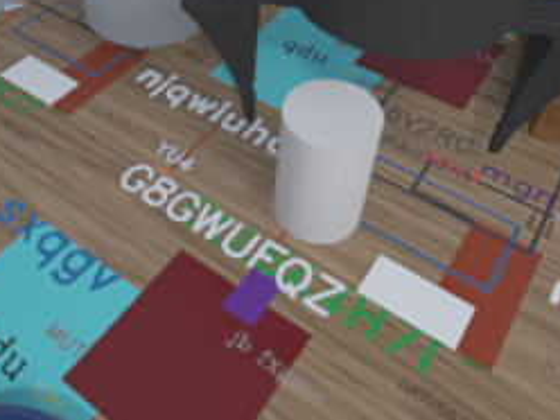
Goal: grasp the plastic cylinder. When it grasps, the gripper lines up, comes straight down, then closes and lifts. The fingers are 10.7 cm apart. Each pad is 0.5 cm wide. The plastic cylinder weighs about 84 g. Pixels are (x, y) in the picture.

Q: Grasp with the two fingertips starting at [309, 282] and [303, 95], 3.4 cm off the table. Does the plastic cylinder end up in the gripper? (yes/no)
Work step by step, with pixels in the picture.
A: Way in: clear.
The fingers overlap it by 3.2 cm from their tips.
Width at the pads: 3.9 cm
Once gripped, the pads press on it about 15° from head-on.
Weight: about 84 g
Center of mass: [324, 163], 0.9 cm horizontally from the middle of where it's gripped
The pads can hold that.
Answer: yes
